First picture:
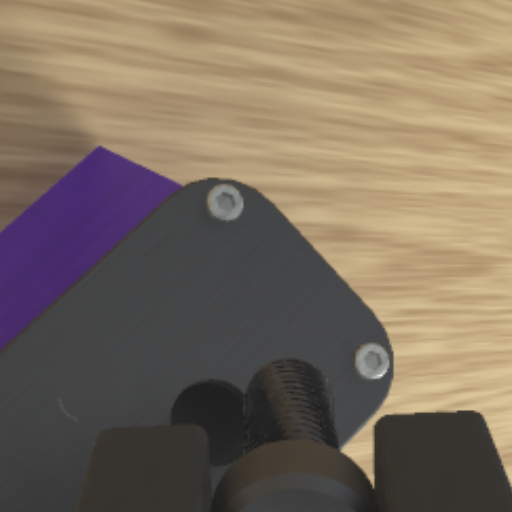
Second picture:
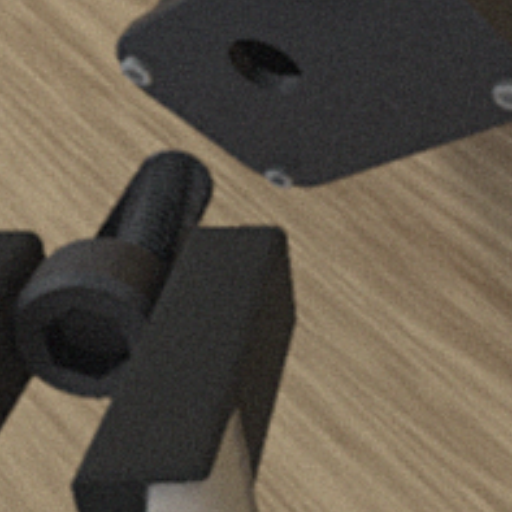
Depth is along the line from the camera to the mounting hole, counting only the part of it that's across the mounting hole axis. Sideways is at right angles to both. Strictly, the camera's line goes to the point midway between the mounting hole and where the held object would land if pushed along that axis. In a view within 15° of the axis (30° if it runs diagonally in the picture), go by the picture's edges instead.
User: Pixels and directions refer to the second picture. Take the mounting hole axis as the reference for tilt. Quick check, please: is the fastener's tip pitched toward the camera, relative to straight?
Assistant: No
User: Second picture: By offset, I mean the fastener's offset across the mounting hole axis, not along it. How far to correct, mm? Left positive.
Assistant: -3.1 mm
